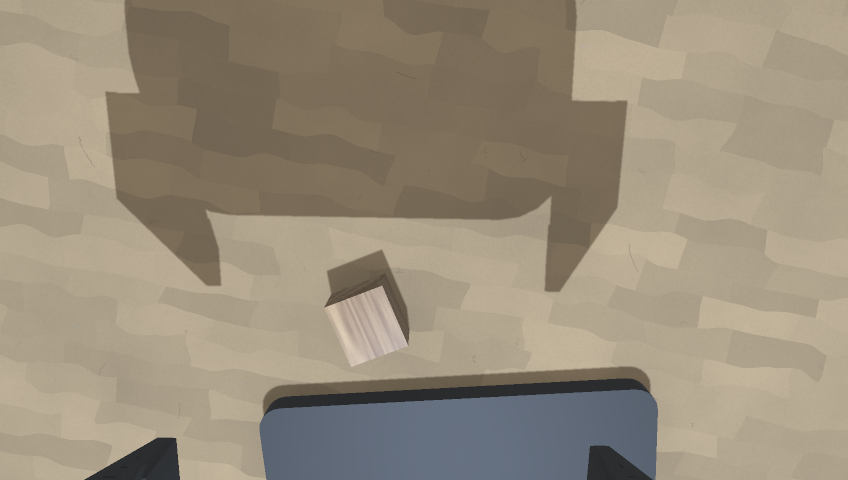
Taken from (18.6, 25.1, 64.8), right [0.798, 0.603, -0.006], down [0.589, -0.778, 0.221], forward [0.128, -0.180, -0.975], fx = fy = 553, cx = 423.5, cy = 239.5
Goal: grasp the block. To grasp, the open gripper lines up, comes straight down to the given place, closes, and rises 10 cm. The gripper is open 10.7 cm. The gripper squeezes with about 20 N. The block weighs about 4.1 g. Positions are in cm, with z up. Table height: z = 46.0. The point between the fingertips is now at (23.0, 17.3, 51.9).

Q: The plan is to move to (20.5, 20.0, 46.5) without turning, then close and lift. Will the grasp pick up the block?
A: No
